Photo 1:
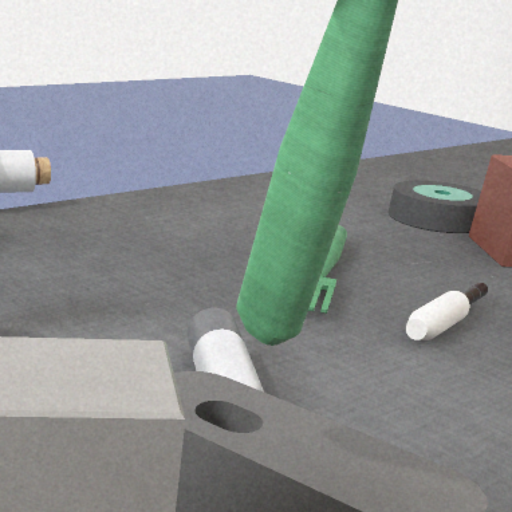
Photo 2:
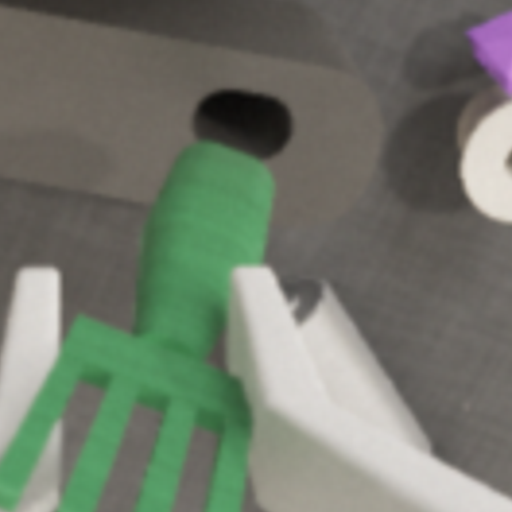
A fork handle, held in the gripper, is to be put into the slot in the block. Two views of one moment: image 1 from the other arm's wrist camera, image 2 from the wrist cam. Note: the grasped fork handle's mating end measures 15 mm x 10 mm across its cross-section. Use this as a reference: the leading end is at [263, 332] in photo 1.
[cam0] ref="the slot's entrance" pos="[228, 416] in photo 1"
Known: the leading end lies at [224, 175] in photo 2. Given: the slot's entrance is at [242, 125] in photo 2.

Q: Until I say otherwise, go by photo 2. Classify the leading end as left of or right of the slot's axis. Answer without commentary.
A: Left
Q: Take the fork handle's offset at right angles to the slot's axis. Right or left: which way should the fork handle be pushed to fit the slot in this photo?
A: It should be pushed to the right.
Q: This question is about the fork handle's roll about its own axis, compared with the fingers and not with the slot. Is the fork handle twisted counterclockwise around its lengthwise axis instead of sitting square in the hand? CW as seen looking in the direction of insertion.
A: No
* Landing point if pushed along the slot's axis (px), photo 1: [249, 425]
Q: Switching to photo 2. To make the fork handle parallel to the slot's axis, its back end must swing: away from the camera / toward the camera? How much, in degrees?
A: Away, 13°
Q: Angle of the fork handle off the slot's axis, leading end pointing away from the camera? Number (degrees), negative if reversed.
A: 13
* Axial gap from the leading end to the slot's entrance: 22.4 mm
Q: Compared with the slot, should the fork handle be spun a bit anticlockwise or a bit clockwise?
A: anticlockwise
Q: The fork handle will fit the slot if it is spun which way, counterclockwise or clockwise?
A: counterclockwise
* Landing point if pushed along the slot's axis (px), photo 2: [208, 119]
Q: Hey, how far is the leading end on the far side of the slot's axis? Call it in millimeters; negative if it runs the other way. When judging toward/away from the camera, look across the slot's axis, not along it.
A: -2.7
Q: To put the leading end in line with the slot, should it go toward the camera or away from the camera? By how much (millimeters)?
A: Away, 2.7 mm
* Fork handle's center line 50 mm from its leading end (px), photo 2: [191, 279]
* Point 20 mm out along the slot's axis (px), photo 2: [259, 175]
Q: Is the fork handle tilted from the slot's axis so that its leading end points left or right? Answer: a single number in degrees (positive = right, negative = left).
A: 7
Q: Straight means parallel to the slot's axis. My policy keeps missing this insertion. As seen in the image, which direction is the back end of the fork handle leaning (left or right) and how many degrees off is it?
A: Left, 7 degrees
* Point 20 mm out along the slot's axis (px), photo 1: [240, 334]
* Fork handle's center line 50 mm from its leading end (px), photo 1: [339, 90]
